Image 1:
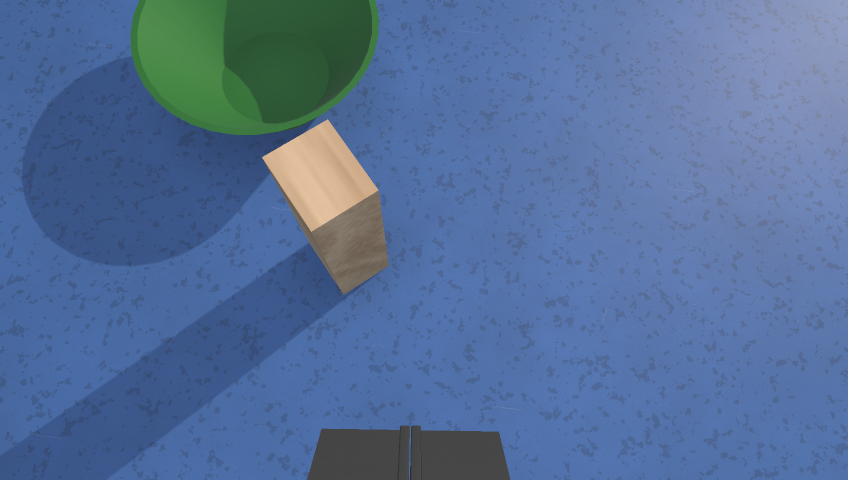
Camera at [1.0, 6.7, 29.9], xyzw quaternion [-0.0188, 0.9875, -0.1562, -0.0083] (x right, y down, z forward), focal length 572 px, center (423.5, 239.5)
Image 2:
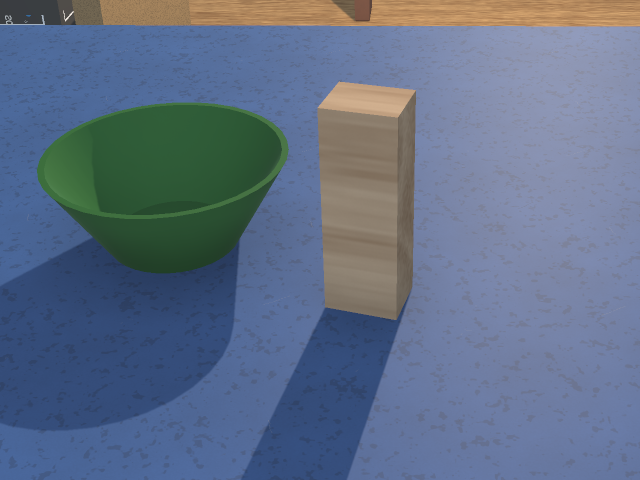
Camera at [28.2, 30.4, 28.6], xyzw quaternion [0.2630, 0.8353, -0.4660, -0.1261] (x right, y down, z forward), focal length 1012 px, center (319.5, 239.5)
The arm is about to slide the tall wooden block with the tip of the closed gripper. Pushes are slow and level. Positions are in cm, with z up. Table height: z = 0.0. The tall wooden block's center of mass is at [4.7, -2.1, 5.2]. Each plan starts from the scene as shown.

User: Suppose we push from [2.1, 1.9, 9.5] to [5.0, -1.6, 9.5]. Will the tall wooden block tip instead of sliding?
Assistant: Yes.

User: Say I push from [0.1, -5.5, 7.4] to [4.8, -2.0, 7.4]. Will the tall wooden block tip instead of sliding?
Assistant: Yes

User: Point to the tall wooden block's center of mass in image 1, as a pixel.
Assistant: [337, 221]
